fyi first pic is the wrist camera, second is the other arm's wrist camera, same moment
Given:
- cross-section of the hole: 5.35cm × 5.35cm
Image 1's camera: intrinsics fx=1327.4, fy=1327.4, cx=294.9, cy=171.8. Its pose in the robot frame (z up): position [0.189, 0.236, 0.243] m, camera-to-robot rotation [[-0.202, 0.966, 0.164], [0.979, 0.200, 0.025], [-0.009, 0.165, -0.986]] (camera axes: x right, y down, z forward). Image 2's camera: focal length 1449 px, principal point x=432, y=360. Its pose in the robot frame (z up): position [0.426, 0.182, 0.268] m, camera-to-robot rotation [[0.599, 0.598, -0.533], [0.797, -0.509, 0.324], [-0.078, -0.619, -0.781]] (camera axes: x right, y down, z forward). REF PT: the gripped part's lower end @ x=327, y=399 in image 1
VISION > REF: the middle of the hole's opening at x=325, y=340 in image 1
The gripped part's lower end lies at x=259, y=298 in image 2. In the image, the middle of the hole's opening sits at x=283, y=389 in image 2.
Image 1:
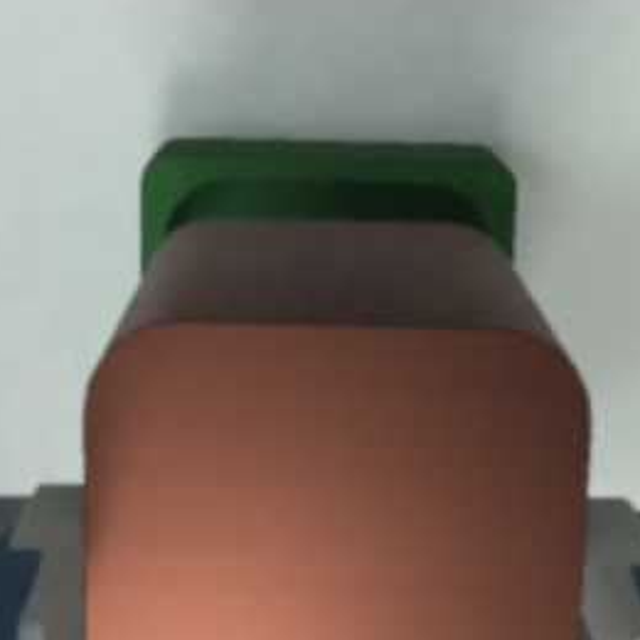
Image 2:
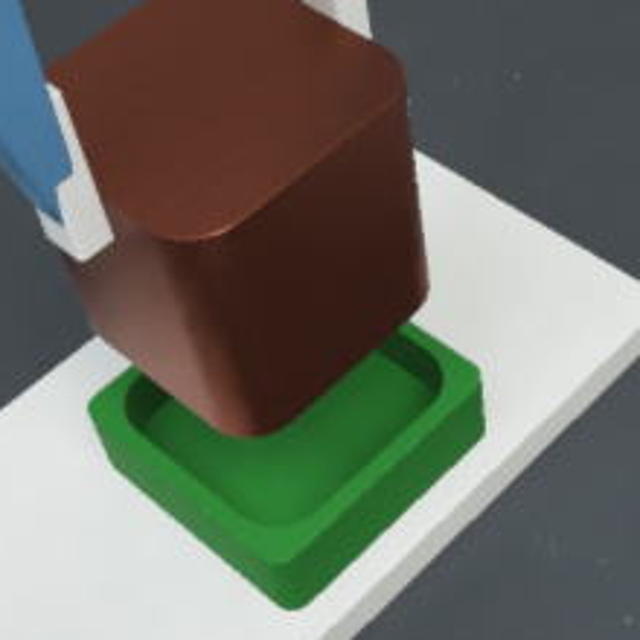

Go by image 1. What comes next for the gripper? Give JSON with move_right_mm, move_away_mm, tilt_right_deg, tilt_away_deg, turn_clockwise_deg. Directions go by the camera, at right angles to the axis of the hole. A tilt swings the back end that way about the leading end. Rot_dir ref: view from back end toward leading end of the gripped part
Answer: {"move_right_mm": 0.0, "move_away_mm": 0.0, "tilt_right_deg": 0, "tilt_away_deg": 0, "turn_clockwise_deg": 0}
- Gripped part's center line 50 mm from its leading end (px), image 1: x=332, y=556
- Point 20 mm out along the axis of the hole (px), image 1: x=326, y=378
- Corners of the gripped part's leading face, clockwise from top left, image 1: x=145, y=215, x=519, y=224, x=502, y=574, x=145, y=565
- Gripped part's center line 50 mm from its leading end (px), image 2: x=207, y=101
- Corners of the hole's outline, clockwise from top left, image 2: x=103, y=404, x=287, y=255, x=464, y=375, x=278, y=546
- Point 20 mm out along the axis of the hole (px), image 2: x=267, y=328
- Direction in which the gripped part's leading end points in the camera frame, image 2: [0.08, 0.62, 0.78]
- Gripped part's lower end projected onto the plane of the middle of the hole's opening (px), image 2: x=283, y=389
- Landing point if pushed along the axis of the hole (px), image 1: x=325, y=340
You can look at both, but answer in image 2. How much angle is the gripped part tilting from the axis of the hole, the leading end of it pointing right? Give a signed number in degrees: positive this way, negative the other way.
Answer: 0
